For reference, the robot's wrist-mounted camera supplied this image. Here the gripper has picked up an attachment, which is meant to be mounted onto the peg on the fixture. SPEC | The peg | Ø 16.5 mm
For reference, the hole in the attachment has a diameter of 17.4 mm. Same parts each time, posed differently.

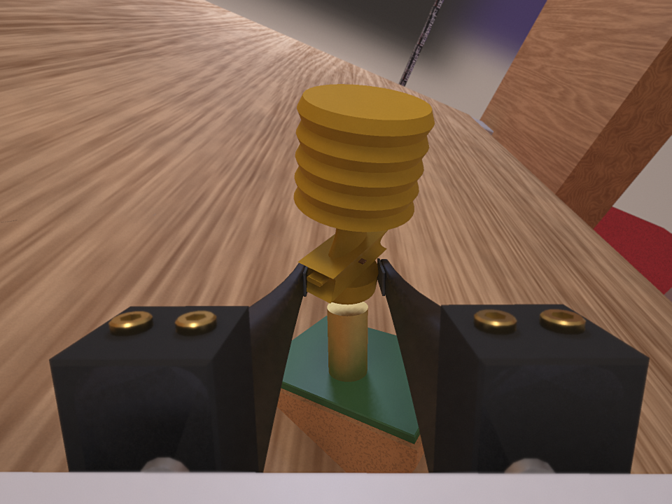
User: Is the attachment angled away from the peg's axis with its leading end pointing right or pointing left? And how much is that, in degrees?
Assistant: left, 6 degrees

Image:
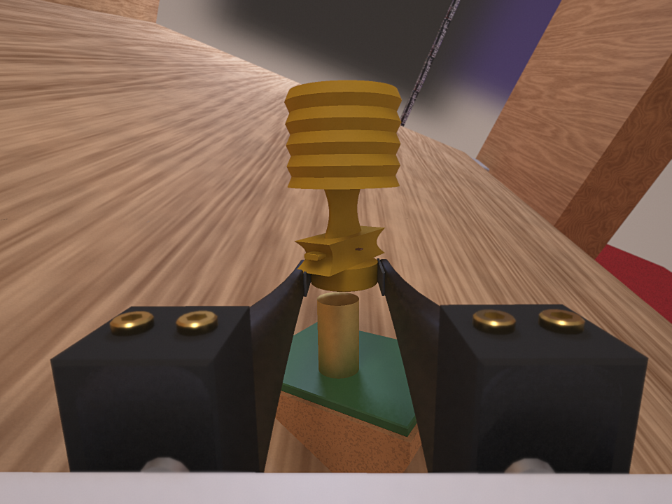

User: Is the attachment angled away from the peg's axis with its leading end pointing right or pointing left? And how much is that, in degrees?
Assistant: 0 degrees

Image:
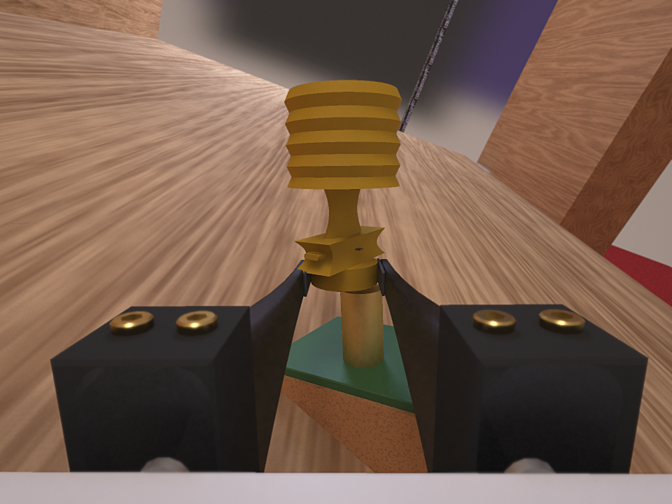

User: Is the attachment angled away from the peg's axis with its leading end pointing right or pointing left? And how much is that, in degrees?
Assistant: left, 2 degrees
